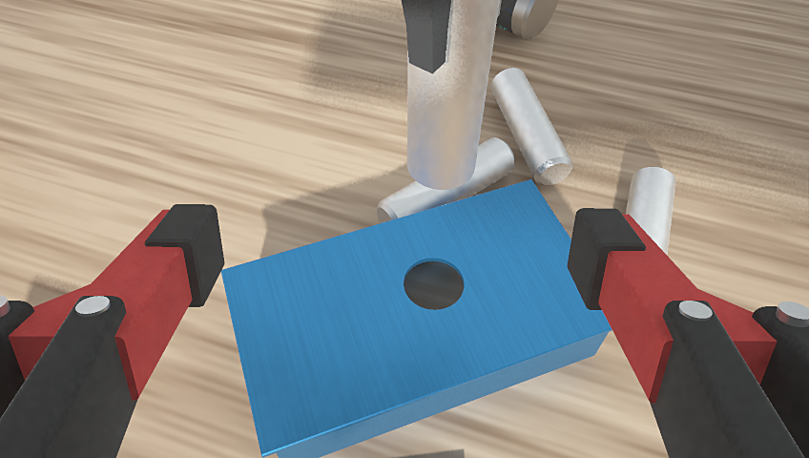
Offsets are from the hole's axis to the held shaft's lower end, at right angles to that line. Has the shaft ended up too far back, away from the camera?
No
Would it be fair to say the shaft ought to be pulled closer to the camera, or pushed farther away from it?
pushed
